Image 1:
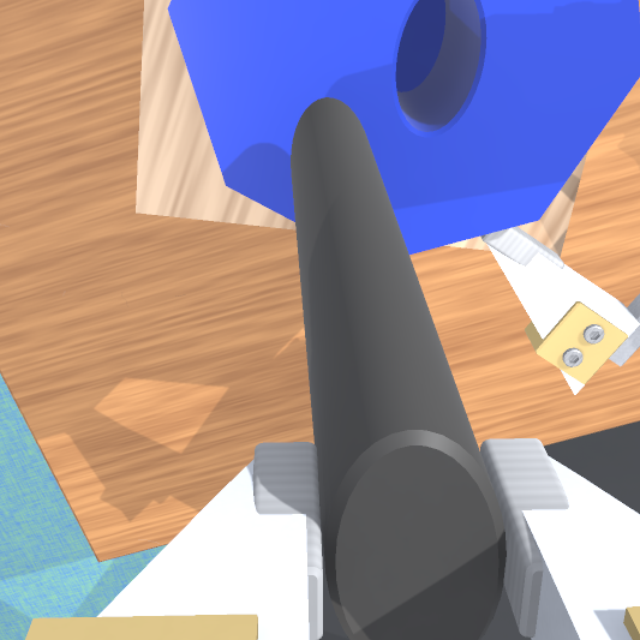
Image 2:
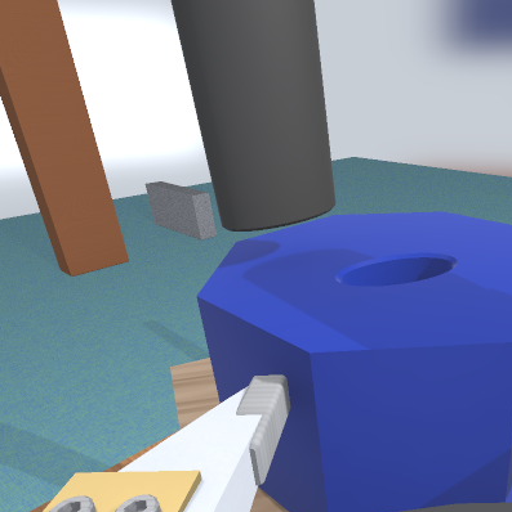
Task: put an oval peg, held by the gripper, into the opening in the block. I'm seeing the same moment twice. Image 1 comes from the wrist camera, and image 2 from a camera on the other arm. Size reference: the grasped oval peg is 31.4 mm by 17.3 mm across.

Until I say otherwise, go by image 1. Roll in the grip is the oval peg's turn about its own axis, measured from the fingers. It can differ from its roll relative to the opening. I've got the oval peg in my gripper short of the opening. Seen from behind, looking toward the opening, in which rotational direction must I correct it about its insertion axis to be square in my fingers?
Clockwise

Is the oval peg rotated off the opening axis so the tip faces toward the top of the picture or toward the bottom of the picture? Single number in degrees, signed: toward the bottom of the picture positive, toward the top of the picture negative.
-3

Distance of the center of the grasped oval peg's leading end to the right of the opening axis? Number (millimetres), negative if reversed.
-23.4

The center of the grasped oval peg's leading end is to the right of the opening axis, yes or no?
No

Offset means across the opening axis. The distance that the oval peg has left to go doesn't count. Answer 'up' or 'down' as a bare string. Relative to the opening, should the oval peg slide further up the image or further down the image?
up

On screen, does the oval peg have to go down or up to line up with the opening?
Up

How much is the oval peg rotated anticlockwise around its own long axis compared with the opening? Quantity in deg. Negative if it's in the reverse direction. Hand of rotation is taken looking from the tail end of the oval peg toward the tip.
13

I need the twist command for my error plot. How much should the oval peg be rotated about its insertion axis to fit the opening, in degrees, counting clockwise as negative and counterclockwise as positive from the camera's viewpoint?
-13°
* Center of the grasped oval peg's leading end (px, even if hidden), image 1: (331, 170)
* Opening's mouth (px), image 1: (438, 59)
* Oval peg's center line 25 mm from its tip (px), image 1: (340, 212)
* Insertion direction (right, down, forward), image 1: [-0.03, -0.43, 0.90]
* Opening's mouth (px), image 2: (398, 268)
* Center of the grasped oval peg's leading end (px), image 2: (282, 216)
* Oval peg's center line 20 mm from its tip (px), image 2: (269, 136)
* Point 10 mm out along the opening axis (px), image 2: (398, 230)
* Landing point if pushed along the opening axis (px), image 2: (287, 259)
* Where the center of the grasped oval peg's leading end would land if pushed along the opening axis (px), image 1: (329, 155)
